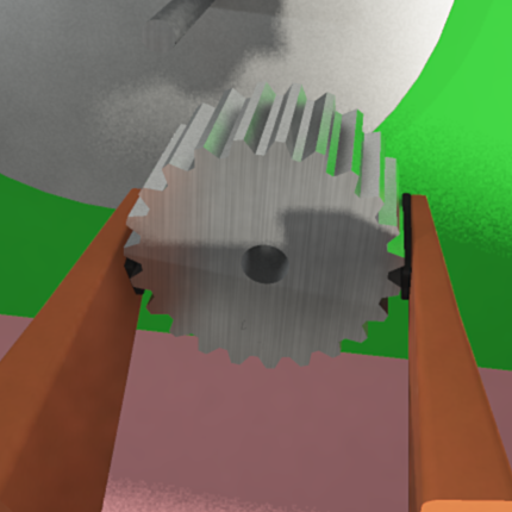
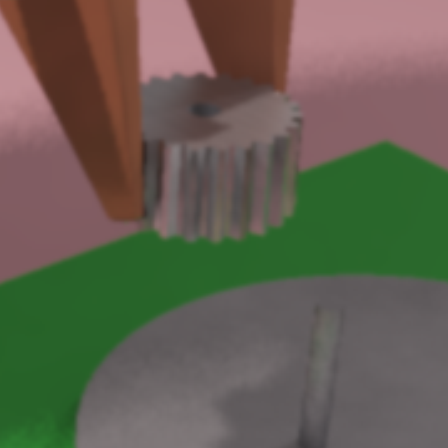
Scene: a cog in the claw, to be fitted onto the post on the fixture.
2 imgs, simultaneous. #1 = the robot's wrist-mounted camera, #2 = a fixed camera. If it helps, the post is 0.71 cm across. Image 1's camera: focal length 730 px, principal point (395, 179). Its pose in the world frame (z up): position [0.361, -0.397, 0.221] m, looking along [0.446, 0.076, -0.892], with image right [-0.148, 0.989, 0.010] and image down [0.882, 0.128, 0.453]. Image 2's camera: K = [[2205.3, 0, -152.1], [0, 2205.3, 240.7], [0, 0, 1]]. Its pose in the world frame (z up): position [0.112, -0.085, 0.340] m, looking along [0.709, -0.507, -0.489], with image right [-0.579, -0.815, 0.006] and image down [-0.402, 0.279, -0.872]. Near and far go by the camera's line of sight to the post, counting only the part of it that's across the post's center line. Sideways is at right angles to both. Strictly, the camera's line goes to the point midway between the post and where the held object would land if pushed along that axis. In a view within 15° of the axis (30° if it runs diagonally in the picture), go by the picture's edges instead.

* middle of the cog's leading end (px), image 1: (283, 192)
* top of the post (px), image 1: (158, 36)
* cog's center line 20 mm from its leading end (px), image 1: (267, 257)
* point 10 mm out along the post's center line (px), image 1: (143, 50)
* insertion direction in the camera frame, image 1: [-0.01, -0.45, 0.89]
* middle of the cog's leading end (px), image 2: (199, 198)
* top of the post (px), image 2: (330, 303)
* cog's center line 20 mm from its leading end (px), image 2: (204, 118)
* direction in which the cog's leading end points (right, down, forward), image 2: [0.02, 0.89, 0.46]
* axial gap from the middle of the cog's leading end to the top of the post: 30.6 mm
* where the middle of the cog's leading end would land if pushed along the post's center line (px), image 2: (188, 313)
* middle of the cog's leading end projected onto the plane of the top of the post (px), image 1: (301, 127)
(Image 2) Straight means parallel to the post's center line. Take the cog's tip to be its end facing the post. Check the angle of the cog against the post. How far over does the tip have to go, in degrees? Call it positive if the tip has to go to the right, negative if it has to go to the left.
-2°
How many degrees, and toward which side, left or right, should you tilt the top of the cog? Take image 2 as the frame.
2 degrees, right
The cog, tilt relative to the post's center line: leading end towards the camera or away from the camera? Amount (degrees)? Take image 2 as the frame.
towards, 1°
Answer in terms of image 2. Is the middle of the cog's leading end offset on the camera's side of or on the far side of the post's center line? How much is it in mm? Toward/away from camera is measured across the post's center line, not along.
camera's side, 12.1 mm
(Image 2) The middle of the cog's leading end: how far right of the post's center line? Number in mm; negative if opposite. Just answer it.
-32.4
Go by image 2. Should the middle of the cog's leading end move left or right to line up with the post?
right
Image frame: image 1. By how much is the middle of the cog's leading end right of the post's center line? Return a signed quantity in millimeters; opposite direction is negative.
34.5
